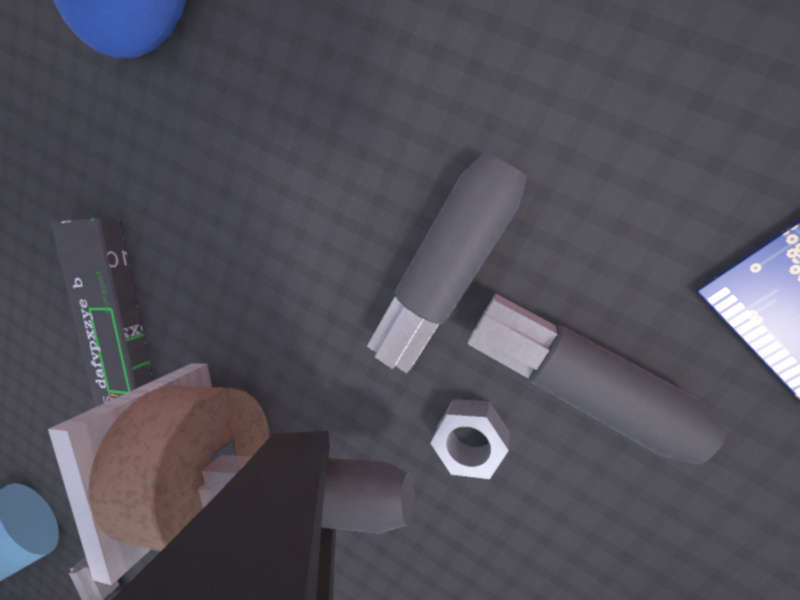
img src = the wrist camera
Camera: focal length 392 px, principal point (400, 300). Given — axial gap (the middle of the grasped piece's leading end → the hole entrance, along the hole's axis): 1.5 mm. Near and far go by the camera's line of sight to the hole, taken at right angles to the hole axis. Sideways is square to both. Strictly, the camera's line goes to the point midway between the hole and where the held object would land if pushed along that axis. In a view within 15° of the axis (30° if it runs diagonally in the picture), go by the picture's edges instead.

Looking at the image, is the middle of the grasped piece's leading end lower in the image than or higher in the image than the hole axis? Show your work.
Tip at (216, 483), hole at (226, 469)
Gap along the axis ≈ 1.5 mm
Pushed straight in, it lands at (211, 482)
Its miss has a component of 15.6 px down in the image
Scale that way ≈ 4.35 px/mm
Offset = 15.6 / 4.35 = 3.6 mm
Answer: lower

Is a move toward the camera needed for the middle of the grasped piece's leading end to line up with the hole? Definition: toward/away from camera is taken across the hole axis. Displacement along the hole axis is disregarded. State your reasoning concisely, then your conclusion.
Tip at (216, 483), hole at (226, 469)
Gap along the axis ≈ 1.5 mm
Pushed straight in, it lands at (211, 482)
Its miss has a component of 11.1 px toward the camera
Scale that way ≈ 2.63 px/mm
Offset = 11.1 / 2.63 = 4.2 mm
Answer: no

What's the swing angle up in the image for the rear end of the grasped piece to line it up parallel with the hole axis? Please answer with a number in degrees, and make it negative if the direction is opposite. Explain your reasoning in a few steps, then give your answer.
Tip at (216, 483)
50 mm back along its center line: (404, 497)
If it were straight, that would be at (403, 510)
The difference has a component of 12.4 px up in the image
At about 5.27 px/mm, that's 12.4 / 5.27 = 2.4 mm
Its rear end leans asin(2.4 / 50) = 3° that way, so its tip points down in the image
Answer: -3

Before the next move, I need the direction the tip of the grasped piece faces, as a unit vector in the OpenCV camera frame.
[-0.95, 0.08, 0.30]

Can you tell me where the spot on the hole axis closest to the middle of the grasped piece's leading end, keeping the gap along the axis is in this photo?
(231, 469)

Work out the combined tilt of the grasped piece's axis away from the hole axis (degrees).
3°
